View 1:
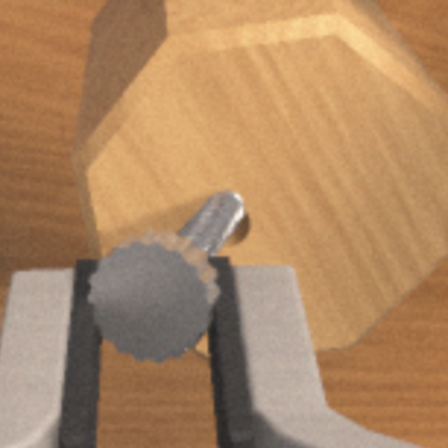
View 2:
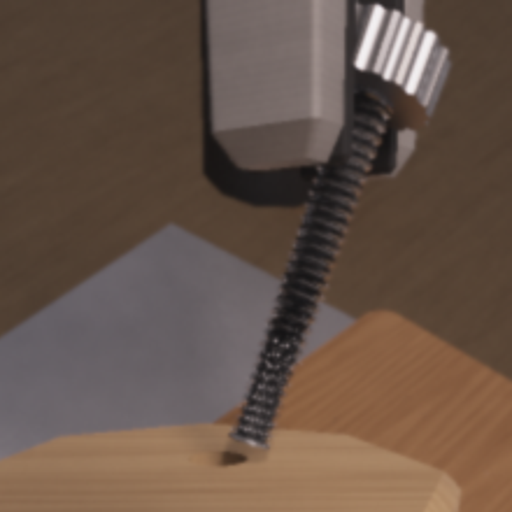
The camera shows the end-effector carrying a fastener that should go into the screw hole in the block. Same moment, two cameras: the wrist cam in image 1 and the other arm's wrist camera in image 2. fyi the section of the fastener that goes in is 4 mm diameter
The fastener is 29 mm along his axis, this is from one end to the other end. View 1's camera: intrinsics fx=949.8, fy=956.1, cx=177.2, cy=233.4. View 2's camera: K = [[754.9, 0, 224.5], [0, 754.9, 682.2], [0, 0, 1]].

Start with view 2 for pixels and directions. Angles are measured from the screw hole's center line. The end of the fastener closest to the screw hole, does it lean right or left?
It leans left.
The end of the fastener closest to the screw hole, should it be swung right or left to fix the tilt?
It should be swung right.
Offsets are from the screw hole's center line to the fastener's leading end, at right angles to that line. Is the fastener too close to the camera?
Yes.
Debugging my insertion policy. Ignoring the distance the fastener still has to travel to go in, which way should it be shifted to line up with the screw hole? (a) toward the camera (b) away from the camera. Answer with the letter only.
b
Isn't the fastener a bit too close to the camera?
Yes
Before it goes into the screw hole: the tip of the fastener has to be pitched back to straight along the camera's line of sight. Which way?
Away from the lens
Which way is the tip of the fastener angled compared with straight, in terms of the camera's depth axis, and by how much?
Toward the camera, 8.6°
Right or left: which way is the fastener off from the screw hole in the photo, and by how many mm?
Right, 2.6 mm
